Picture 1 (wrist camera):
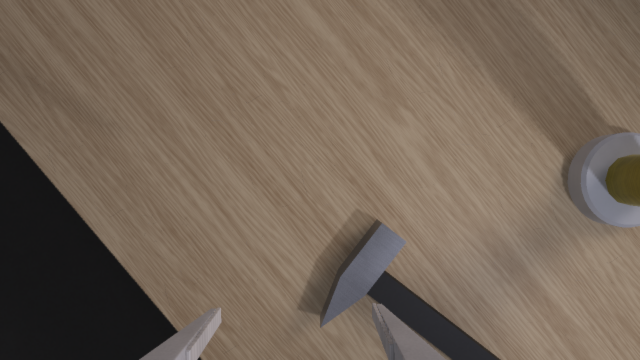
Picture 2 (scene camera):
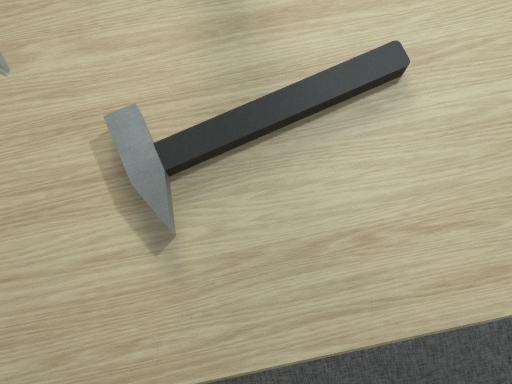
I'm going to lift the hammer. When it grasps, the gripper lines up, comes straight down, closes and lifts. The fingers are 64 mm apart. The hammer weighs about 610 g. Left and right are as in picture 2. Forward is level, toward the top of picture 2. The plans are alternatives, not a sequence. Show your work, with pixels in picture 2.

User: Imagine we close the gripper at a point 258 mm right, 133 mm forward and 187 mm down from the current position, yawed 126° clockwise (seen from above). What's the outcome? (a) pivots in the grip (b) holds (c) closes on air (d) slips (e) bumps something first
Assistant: Open fingertips: (368, 23) and (405, 82)
Their height above the table: 8 mm
Way in: clear.
The fingers overlap it by 13 mm from their tips.
Width at the pads: 25 mm
Once gripped, the pads press on it head-on.
Weight: about 610 g
Center of mass: (160, 155), 217 mm horizontally from the middle of where it's gripped
That's more twist than the pads can resist.
Answer: a

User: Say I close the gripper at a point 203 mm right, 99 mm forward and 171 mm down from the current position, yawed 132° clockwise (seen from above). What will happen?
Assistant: Open fingertips: (312, 48) and (342, 115)
Their height above the table: 24 mm
Way in: clear.
Between the pads: nothing. They close 3 mm short of it.
Answer: The fingers miss it, and close on air.
